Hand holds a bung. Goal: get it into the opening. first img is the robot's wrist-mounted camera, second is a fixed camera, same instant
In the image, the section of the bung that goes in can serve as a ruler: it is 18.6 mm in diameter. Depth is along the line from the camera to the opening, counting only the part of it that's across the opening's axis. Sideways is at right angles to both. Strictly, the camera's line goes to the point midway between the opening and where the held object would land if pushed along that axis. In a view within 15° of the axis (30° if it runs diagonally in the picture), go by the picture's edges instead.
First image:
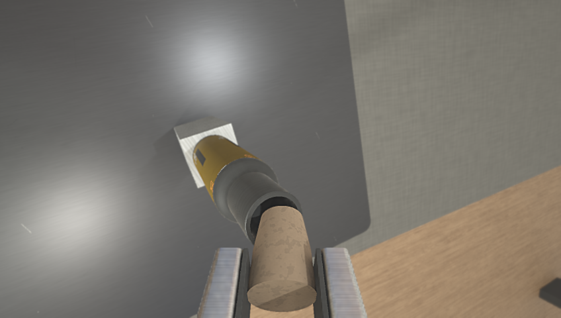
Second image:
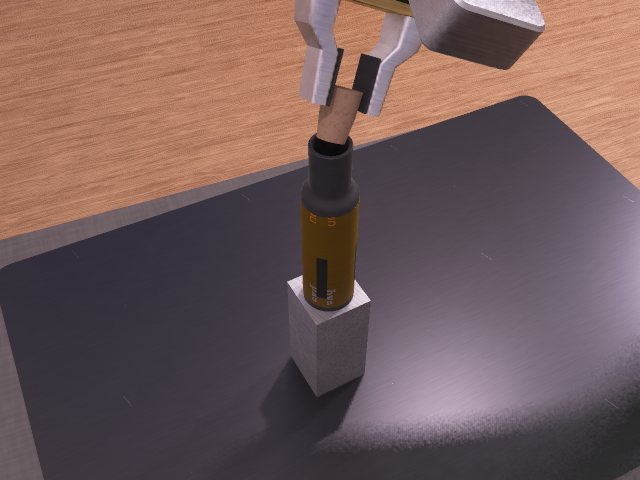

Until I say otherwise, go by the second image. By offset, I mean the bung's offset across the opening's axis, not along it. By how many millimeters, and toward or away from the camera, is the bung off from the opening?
2.5 mm toward the camera.
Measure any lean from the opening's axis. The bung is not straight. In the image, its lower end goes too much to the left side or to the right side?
left
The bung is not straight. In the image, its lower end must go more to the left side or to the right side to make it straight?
right
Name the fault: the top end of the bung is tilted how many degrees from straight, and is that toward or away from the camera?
33 degrees away from the camera
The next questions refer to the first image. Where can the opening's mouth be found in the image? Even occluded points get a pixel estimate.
(275, 221)
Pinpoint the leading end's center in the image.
(281, 219)
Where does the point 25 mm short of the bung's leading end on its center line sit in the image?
(281, 291)
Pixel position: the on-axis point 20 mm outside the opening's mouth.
(300, 248)
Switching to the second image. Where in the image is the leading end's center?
(330, 140)
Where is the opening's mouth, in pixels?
(330, 143)
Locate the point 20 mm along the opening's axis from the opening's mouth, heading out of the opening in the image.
(331, 112)
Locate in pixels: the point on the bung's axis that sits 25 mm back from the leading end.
(343, 91)
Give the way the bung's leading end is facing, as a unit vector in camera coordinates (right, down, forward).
[-0.24, 0.93, 0.26]
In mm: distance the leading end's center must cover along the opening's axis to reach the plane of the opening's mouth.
4.4 mm
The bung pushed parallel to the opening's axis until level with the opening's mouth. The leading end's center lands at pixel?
(330, 146)
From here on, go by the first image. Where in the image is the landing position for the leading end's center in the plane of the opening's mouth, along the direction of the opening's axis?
(277, 214)
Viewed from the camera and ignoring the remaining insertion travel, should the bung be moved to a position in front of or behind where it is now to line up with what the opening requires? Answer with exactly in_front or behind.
behind
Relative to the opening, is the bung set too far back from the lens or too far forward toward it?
Too far forward toward the lens, 1.5 mm.
